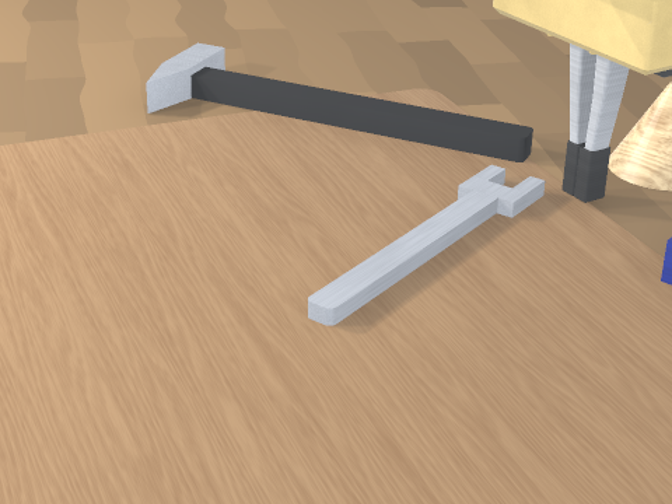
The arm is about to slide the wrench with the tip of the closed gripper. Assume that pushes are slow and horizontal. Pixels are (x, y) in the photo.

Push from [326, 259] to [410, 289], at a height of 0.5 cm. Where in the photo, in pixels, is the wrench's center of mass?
[436, 233]

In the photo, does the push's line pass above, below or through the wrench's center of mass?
Below it

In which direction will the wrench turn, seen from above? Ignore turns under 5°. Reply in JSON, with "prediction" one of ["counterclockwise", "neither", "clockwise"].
{"prediction": "counterclockwise"}
